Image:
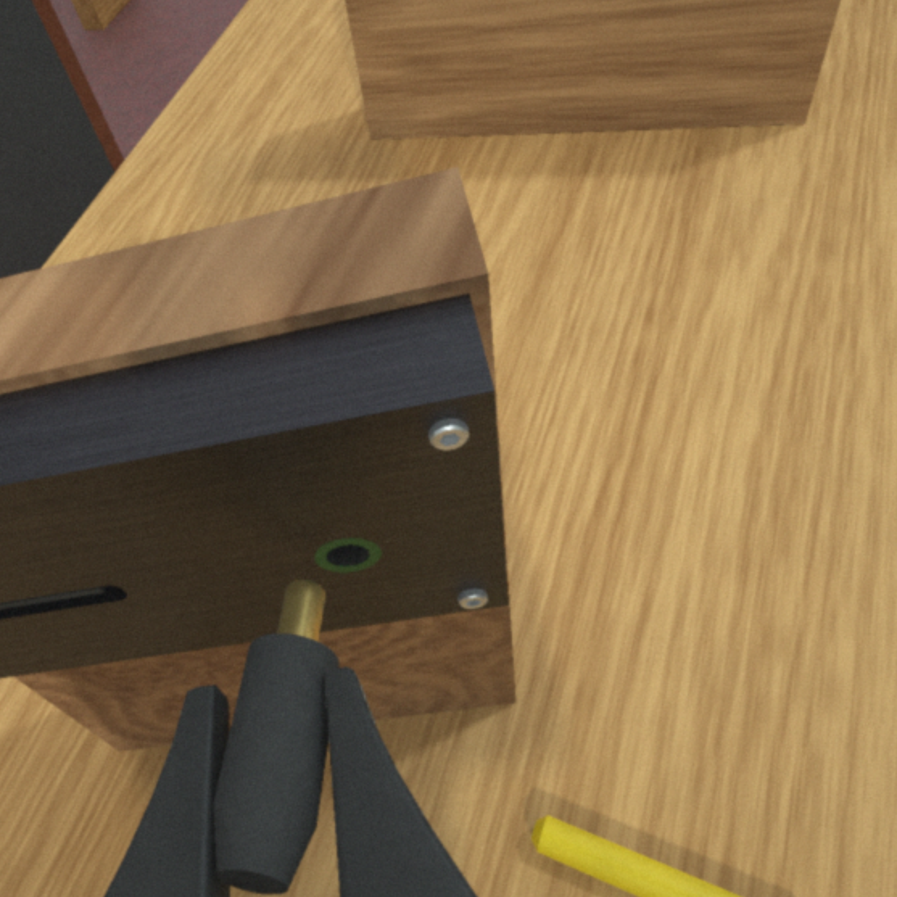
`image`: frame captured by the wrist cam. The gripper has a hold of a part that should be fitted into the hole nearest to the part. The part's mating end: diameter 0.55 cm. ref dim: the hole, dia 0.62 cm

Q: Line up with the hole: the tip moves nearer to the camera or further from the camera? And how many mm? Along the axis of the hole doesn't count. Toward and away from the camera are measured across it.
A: further, 0.9 mm

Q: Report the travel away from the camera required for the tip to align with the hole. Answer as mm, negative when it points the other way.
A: 0.9

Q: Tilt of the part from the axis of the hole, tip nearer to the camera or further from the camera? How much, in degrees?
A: further, 7°

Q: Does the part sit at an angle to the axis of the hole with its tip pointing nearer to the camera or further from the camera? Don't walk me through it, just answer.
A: further

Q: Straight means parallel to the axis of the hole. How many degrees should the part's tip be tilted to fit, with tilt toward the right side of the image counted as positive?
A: -12°

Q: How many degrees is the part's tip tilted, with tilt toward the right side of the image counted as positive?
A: 12°
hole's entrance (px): (347, 555)
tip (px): (306, 587)
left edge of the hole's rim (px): (325, 557)
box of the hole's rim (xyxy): [326, 544, 369, 566]
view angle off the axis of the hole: 60°
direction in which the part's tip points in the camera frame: [0.17, -0.72, 0.67]
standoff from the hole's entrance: 5.1 mm
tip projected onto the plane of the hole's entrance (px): (304, 555)
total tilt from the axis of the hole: 14°
